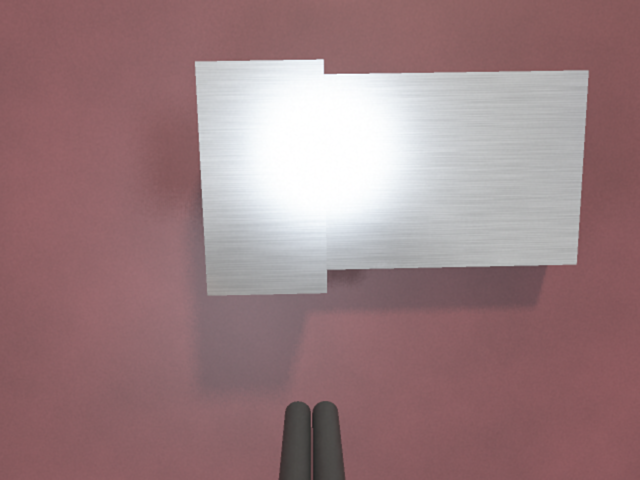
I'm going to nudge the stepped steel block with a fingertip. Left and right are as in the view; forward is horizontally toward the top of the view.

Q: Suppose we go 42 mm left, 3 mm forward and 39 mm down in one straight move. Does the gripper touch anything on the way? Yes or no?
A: No
